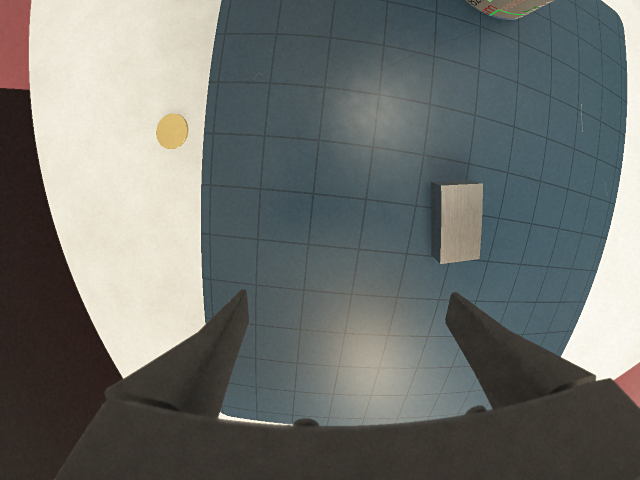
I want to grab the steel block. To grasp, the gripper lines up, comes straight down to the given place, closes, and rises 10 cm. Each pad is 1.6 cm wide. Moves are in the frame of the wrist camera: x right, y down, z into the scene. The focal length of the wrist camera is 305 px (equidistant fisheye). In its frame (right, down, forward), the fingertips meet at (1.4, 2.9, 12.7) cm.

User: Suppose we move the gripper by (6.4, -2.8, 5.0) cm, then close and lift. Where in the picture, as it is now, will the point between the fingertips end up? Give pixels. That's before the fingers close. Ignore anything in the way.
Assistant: (445, 241)

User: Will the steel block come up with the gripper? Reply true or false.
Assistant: true
